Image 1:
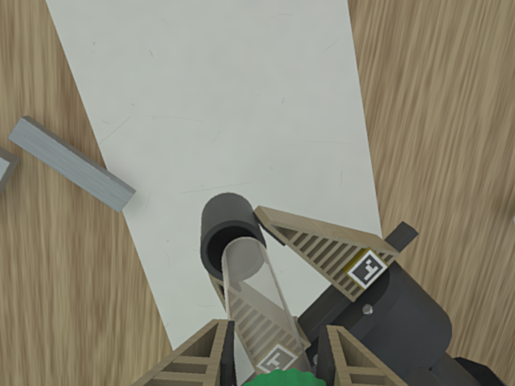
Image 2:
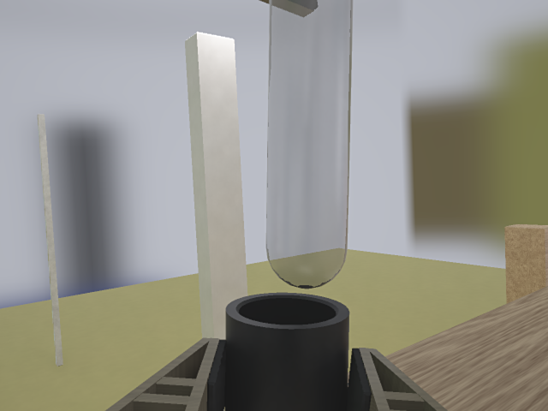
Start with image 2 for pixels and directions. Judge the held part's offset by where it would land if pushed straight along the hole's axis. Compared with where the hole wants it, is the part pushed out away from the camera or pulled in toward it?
Pulled in

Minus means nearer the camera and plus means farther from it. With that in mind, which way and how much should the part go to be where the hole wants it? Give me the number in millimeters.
+0.9 mm

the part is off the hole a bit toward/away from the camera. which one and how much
toward, 0.9 mm

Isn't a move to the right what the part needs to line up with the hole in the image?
No

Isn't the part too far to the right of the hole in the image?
Yes

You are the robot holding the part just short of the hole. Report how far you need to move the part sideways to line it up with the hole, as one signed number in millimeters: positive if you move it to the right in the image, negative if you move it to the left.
-3.9 mm
